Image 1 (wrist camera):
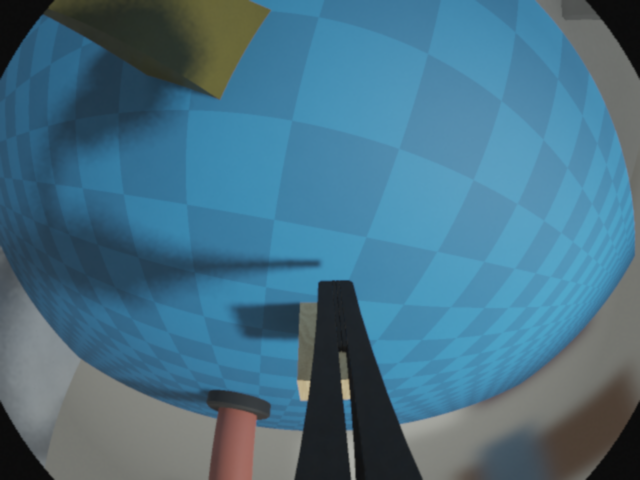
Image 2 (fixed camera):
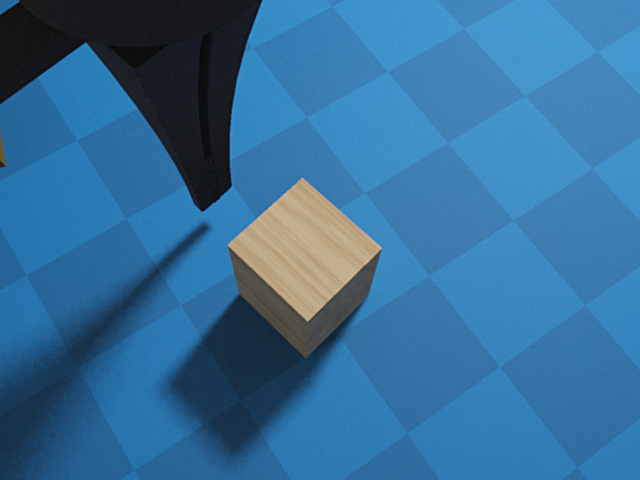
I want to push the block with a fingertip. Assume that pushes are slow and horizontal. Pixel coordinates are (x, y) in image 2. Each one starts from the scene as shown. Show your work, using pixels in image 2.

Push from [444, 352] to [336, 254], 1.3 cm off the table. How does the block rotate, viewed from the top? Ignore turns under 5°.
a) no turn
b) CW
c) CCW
Center of mass: [304, 272]
Looking along the push, its line passes 1.5 cm right of the center of mass.
Pushing on the right turns it counterclockwise.
Answer: c

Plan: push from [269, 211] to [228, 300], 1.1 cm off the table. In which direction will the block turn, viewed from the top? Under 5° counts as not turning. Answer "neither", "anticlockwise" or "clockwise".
Center of mass: [304, 272]
Looking along the push, its line passes 2.2 cm right of the center of mass.
Pushing on the right turns it counterclockwise.
Answer: anticlockwise
